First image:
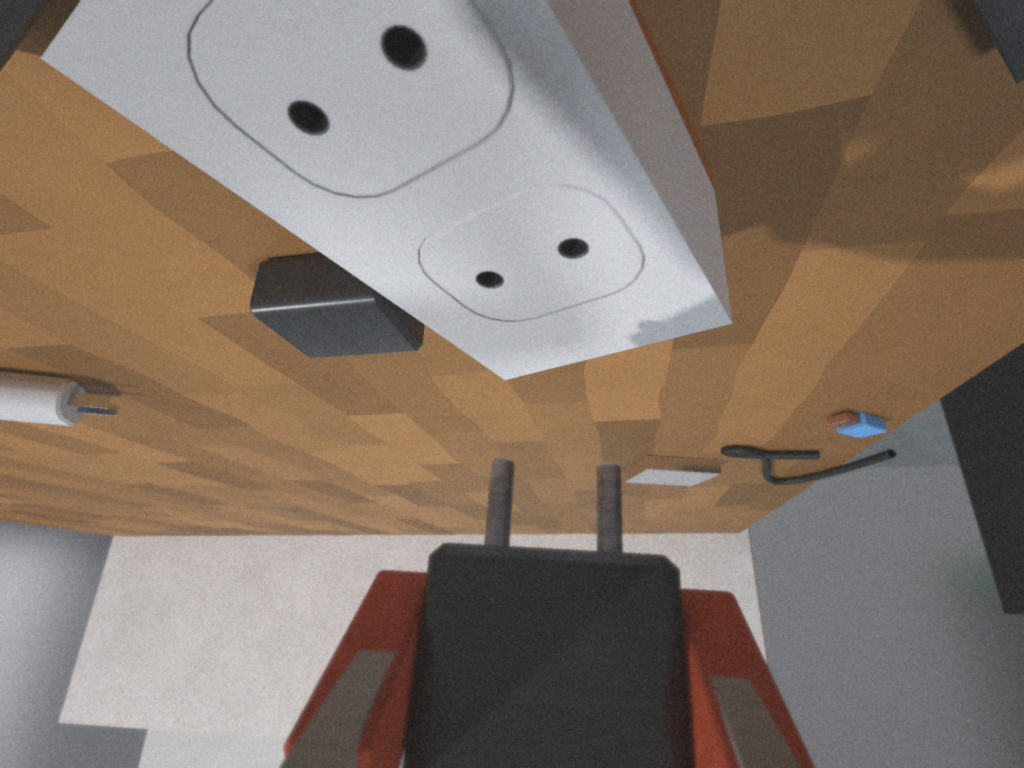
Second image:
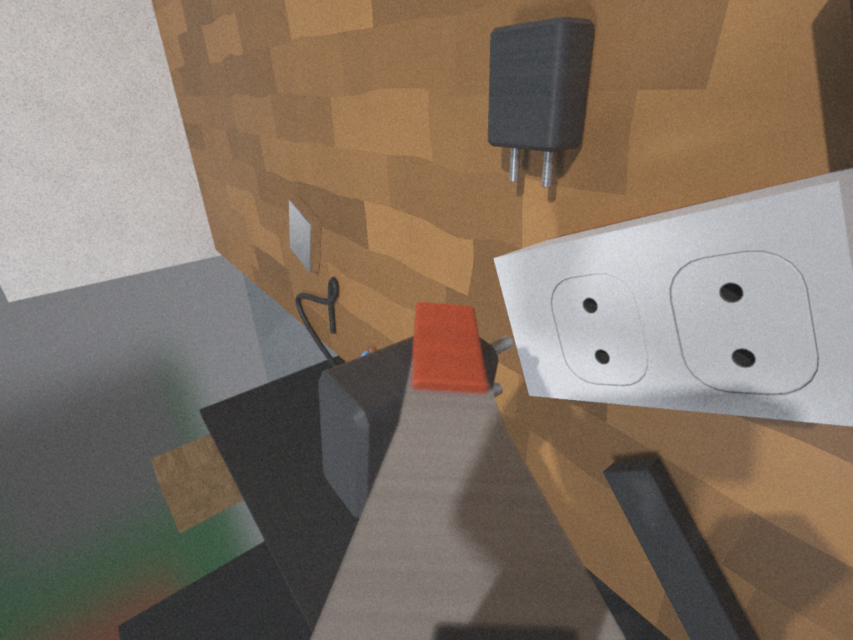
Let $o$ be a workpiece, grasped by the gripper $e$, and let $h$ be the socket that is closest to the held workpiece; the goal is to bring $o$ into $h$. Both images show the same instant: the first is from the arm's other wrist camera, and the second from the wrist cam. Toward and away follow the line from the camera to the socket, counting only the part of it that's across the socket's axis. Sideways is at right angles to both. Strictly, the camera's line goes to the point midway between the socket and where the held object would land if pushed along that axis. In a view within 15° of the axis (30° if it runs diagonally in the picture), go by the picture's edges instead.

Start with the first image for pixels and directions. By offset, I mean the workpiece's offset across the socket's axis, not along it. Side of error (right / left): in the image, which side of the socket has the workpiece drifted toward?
Right

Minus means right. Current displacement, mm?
-6.7 mm

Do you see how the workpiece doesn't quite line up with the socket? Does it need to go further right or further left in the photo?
It needs to go further left.

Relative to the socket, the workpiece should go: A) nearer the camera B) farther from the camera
A

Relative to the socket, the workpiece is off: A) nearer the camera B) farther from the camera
B

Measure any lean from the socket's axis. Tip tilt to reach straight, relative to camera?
2° away from the camera.
